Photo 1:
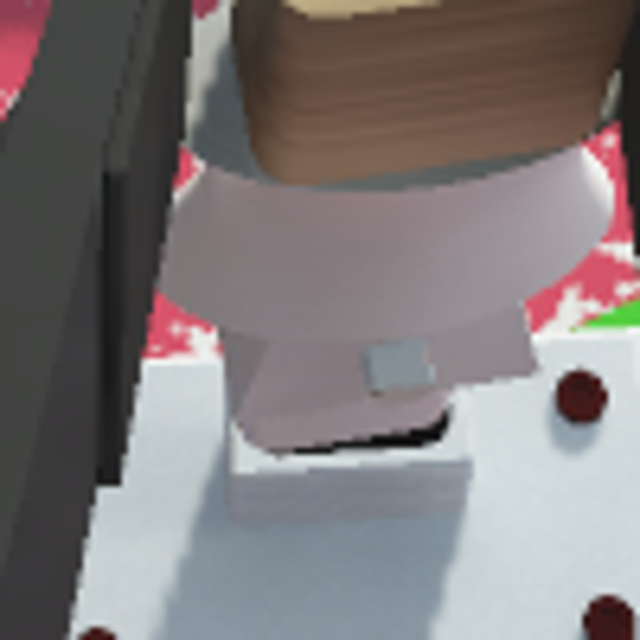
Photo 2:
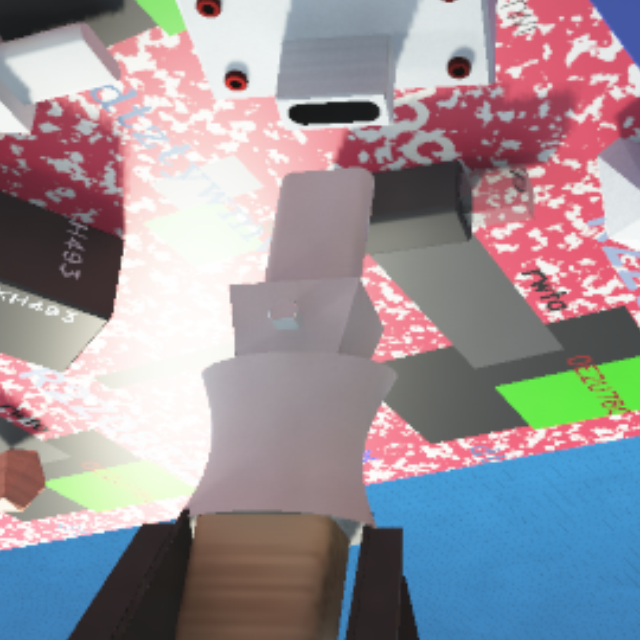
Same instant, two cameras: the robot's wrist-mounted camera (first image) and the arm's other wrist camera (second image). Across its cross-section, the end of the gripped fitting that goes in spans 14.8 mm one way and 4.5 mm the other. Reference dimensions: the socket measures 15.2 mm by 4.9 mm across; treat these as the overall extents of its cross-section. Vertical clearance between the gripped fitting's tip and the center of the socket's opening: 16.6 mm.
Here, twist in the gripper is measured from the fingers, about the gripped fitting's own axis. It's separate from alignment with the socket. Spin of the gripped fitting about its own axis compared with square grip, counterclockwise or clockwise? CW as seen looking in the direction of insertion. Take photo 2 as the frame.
Counterclockwise
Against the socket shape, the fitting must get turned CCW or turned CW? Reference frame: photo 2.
CW
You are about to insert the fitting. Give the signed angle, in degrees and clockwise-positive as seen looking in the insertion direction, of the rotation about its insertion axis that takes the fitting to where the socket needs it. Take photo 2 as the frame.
+6°
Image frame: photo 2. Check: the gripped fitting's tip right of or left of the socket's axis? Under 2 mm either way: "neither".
neither
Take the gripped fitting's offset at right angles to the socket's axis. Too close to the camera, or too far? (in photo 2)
Too close.
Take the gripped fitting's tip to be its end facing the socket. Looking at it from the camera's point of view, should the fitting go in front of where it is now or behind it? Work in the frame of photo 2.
behind
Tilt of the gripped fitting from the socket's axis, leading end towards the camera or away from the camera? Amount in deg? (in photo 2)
Towards, 1°
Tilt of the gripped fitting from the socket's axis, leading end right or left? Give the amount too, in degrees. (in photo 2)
Right, 3°
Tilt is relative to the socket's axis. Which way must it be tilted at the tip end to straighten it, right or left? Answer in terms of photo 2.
left
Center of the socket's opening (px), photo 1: (348, 417)
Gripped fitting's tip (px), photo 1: (341, 408)
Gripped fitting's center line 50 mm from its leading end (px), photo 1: (403, 120)
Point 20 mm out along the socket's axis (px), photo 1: (354, 323)
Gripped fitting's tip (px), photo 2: (328, 178)
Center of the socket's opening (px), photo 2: (334, 113)
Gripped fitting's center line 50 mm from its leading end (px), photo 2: (281, 478)
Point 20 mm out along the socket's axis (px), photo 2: (324, 216)
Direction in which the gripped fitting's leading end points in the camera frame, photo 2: [0.10, -0.92, 0.37]
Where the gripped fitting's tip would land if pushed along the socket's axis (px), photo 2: (336, 92)
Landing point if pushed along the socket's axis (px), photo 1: (337, 483)
